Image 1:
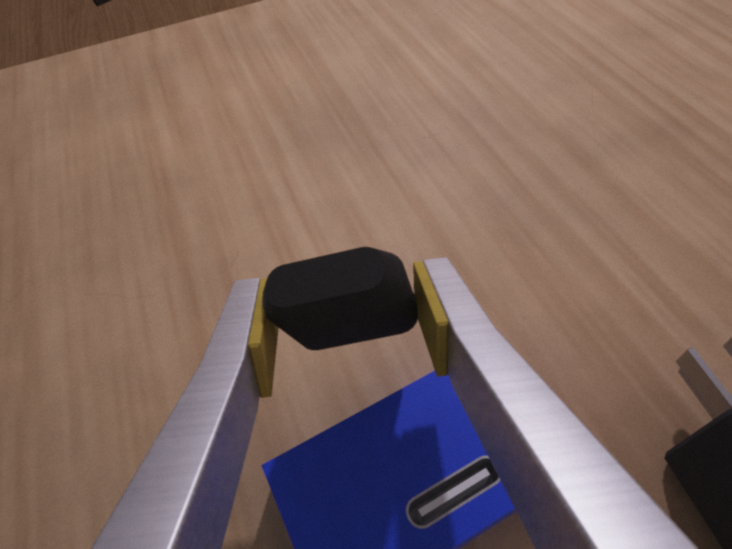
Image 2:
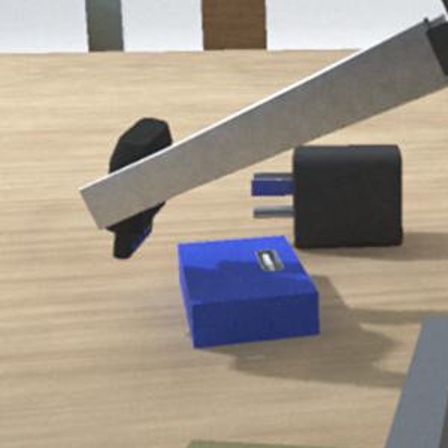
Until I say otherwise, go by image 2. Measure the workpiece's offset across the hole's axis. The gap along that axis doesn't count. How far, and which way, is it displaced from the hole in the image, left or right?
40.7 mm left
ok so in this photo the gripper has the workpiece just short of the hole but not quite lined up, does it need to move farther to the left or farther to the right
farther to the right
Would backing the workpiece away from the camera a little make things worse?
No
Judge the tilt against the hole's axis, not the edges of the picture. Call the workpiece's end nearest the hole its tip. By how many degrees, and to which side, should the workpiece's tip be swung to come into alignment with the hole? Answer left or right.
9 degrees, right
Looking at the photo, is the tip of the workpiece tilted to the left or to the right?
To the left.
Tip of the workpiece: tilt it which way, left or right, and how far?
9° to the right
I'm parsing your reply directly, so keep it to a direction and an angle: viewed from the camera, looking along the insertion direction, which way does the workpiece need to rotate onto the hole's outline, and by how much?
counterclockwise 22°
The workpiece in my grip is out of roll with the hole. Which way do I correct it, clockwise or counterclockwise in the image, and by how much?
Counterclockwise, by 22°.
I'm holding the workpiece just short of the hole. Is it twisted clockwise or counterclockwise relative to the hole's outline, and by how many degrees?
Clockwise, 22 degrees.
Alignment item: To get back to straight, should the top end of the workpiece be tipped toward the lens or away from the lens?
The top end should be tipped 13° away from the lens.
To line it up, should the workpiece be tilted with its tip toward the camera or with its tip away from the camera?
Tilt it 13° with its tip toward the camera.
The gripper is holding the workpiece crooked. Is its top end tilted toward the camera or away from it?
toward
